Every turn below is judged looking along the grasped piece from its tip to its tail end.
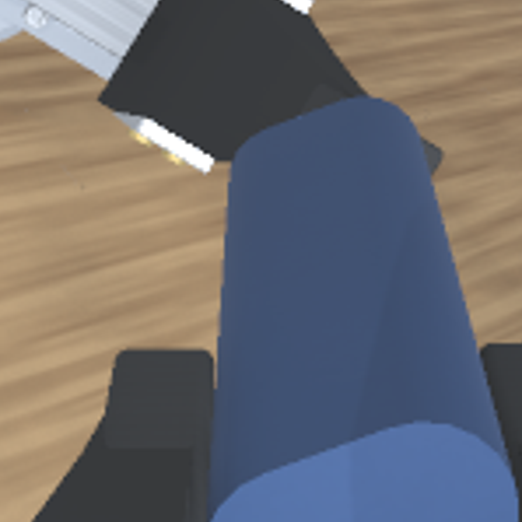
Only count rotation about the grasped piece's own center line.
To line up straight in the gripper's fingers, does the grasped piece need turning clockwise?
no
